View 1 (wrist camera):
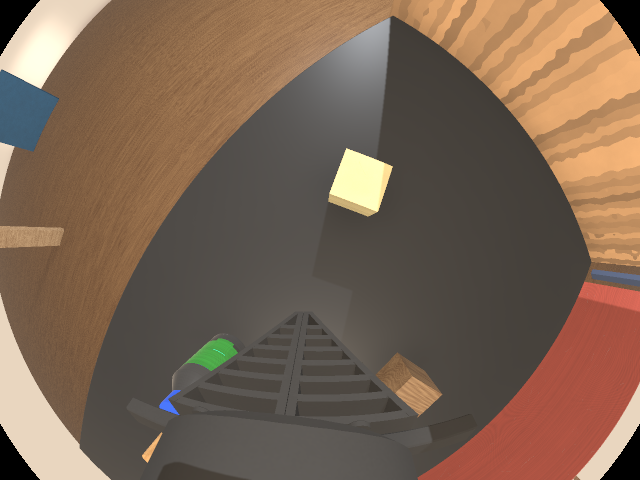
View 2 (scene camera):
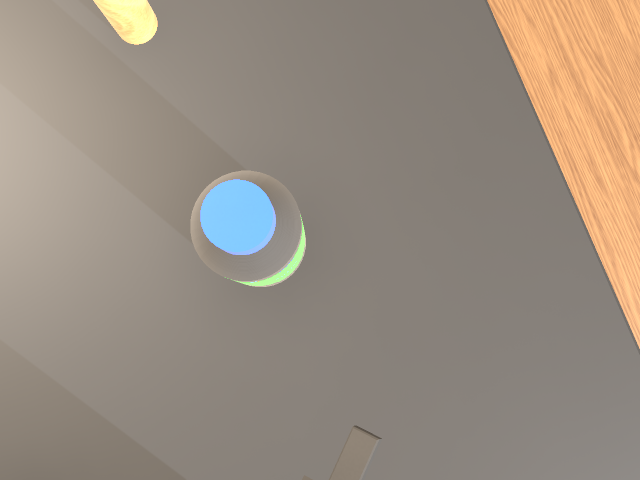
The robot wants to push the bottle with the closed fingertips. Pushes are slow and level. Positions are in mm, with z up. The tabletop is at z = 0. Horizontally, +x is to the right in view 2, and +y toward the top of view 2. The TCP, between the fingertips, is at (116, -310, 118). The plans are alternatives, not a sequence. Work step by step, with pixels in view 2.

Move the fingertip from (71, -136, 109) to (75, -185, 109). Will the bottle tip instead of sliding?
Center of mass: (252, 232)
Path: (230, 110) to (240, 231)
The push is 109 mm up, and the edge of the base is 24 mm past the center of mass.
Tipping takes table friction over about 0.2, and most tables have more.
Answer: Yes.

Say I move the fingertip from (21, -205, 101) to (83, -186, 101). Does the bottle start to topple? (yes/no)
Center of mass: (252, 232)
Path: (107, 283) to (260, 235)
The push is 101 mm up, and the edge of the base is 24 mm past the center of mass.
Tipping takes table friction over about 0.2, and most tables have more.
Answer: yes
